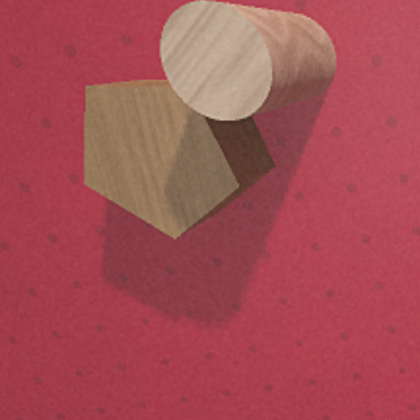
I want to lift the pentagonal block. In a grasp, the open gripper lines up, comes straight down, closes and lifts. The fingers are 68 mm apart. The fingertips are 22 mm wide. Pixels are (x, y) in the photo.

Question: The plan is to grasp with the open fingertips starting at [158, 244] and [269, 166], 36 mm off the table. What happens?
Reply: It's held firmly, and lifts cleanly.
